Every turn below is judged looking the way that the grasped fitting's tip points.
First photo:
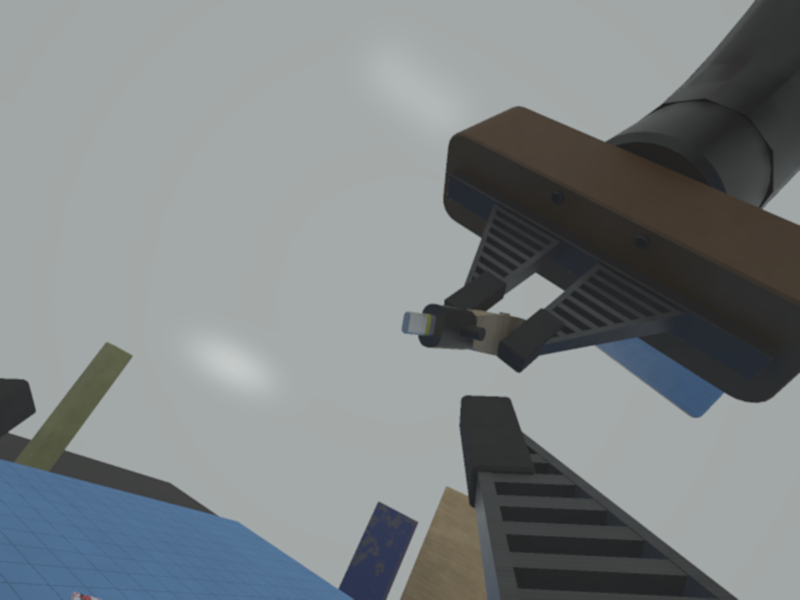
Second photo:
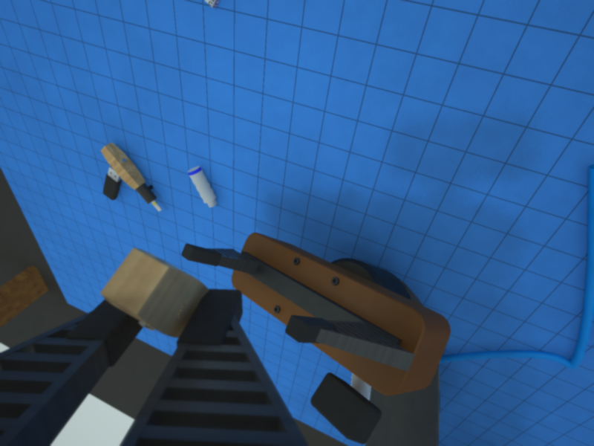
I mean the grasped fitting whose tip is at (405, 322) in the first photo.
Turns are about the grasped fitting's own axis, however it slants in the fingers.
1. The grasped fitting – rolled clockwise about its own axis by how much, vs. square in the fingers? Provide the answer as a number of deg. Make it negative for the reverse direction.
25
